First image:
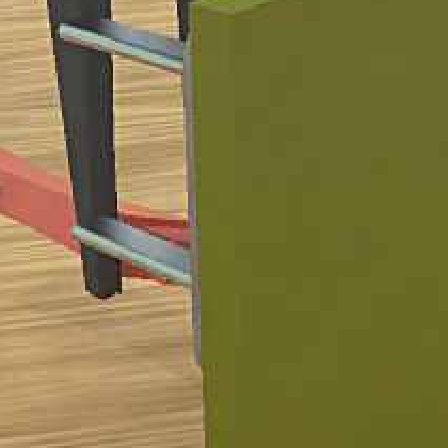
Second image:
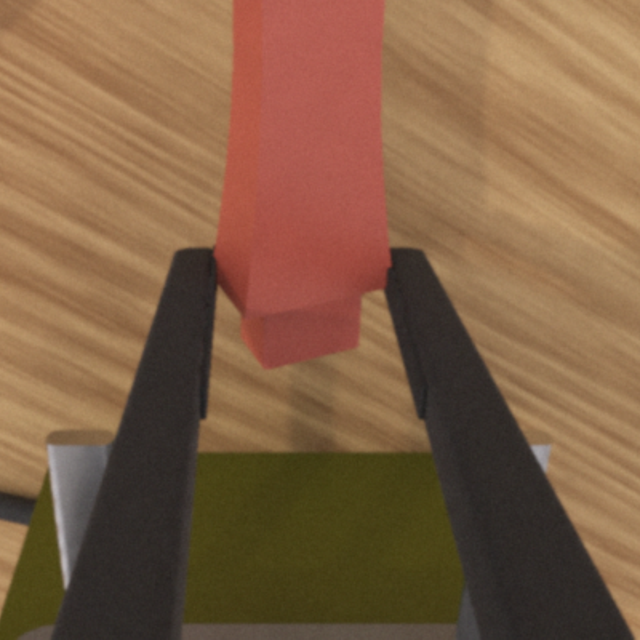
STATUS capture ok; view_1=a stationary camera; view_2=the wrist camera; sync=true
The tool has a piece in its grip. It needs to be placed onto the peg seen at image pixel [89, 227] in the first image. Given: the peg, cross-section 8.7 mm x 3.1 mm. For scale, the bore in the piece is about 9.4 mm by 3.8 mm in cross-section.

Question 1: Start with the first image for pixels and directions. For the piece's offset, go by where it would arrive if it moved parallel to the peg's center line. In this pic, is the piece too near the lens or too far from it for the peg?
Too far
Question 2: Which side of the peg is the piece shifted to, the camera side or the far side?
The far side, 34.2 mm.
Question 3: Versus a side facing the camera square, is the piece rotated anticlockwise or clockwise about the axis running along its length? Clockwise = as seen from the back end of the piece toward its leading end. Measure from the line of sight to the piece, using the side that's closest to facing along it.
clockwise
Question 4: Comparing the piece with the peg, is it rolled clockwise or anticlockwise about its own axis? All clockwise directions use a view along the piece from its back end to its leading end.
anticlockwise
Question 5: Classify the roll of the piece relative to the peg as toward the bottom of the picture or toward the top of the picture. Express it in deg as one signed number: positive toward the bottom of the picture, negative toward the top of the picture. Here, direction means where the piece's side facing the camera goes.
-23
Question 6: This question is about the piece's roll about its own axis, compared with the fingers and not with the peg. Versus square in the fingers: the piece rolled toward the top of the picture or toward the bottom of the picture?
up
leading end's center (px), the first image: (194, 264)
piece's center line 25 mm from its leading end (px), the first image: (110, 229)
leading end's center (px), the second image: (299, 342)
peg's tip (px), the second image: (79, 437)
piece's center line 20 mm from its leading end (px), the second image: (302, 218)
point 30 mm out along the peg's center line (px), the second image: (56, 225)
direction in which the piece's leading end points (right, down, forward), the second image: [0.00, 0.91, 0.42]
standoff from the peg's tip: 2.0 mm
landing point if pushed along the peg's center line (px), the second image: (299, 353)
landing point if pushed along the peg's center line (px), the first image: (201, 267)
